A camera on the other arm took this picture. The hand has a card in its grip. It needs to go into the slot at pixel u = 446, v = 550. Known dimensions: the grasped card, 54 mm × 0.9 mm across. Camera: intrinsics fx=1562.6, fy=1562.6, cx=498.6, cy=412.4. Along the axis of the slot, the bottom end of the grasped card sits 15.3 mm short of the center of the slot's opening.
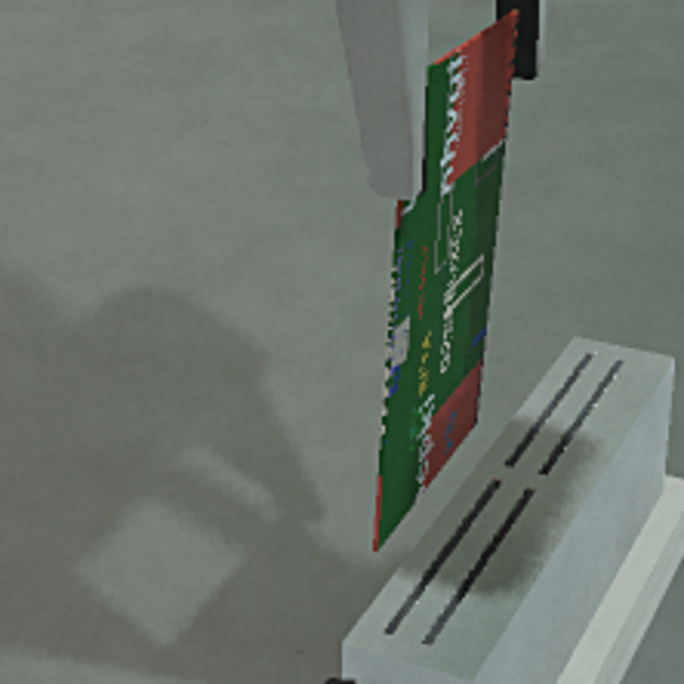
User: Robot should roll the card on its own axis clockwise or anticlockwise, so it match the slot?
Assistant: clockwise
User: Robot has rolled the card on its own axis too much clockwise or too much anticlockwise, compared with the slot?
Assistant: anticlockwise
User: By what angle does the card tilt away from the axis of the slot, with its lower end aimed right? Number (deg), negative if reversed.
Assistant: -4
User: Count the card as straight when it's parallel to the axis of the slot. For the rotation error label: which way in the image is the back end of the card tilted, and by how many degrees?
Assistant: Right, 4°
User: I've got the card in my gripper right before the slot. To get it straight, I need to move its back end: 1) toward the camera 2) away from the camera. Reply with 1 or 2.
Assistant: 1
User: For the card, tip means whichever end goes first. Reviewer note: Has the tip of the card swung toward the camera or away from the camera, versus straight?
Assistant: The tip has swung 3° toward the camera.
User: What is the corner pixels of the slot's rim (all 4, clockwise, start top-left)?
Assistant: (493, 480), (500, 482), (392, 631), (384, 629)
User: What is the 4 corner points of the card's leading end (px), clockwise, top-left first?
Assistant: (470, 425), (474, 426), (380, 549), (375, 547)
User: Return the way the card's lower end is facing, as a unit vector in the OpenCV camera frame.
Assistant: [-0.10, 0.88, 0.47]
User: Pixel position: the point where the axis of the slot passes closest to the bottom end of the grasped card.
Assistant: (446, 486)
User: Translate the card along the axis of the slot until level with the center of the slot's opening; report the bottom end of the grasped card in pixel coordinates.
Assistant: (428, 547)
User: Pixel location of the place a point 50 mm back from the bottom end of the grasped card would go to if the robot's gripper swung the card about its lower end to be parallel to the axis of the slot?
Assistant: (428, 247)
